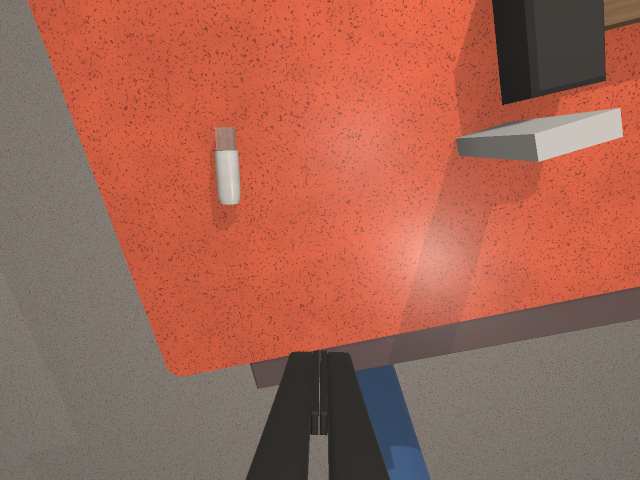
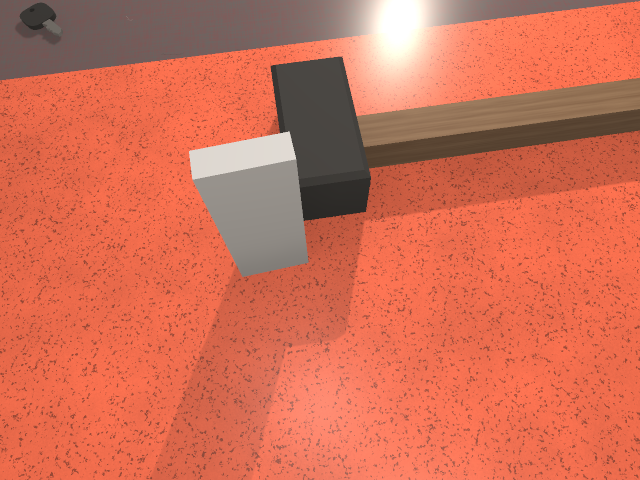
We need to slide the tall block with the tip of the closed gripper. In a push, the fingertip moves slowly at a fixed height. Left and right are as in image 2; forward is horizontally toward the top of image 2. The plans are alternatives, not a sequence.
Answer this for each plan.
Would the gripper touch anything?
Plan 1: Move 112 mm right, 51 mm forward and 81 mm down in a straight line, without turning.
Yes.
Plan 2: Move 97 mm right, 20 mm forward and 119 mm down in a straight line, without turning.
No.
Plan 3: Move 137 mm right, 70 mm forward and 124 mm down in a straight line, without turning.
Yes.
